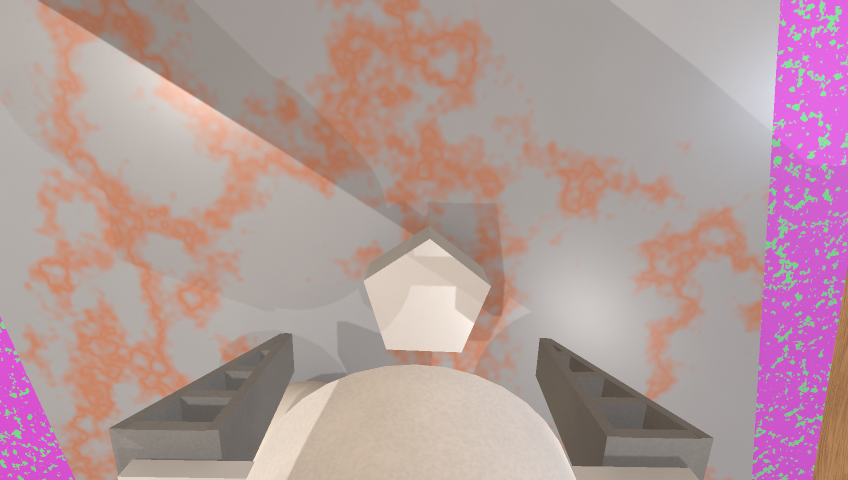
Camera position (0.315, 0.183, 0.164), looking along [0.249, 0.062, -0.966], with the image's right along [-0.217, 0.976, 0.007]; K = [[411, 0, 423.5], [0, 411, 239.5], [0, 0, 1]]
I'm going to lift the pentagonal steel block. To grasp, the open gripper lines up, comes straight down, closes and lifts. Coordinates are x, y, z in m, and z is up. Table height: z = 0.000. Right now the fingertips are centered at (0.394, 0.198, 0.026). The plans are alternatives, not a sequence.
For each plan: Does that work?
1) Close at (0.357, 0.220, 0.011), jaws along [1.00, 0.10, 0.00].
No
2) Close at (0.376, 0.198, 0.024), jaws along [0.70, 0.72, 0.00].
No
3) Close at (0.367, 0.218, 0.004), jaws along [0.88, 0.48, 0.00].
No
